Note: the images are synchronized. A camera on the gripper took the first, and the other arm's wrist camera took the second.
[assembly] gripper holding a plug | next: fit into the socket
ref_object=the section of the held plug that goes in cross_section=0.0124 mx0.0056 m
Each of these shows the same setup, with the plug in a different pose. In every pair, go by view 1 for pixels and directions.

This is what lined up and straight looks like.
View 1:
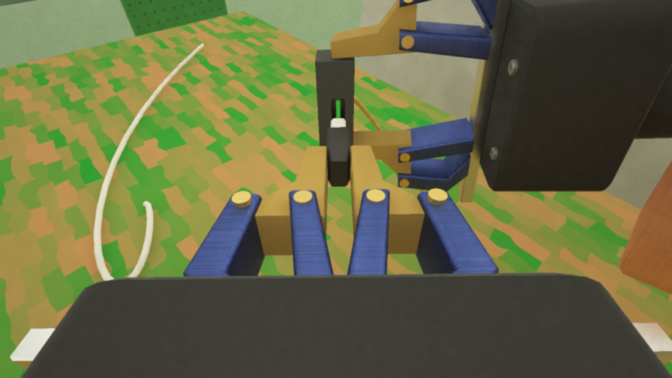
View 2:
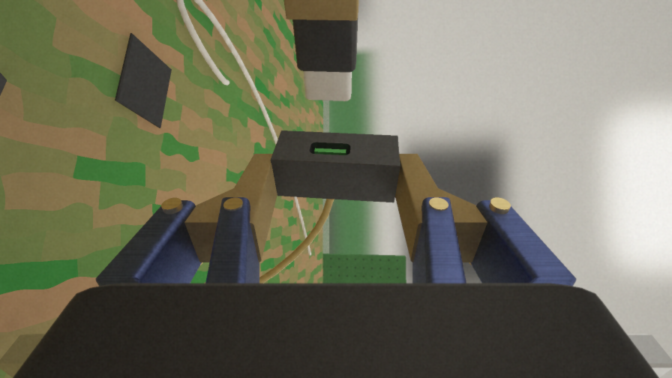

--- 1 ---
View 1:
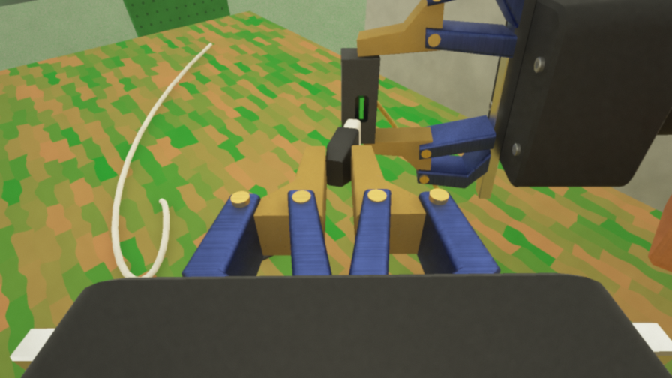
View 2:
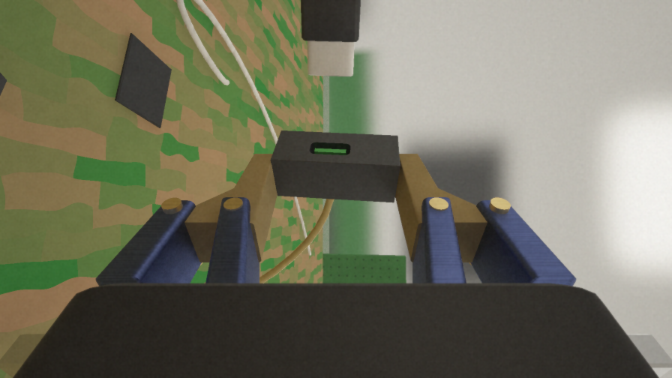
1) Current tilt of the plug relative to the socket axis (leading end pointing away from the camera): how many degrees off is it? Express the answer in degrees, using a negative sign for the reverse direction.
3

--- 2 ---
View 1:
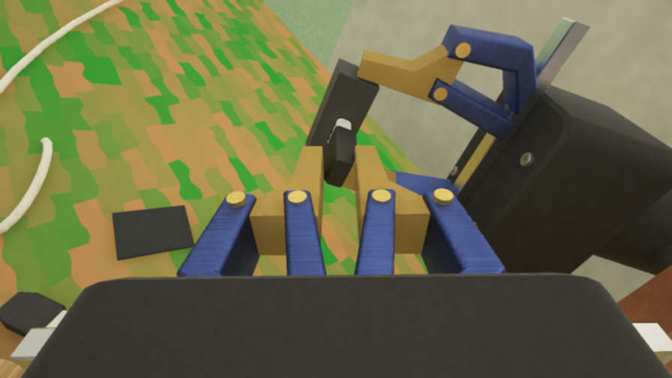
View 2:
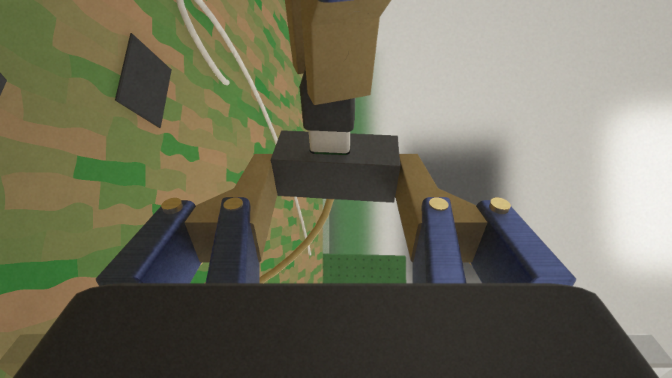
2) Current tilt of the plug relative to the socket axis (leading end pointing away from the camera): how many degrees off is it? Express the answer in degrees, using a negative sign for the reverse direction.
0
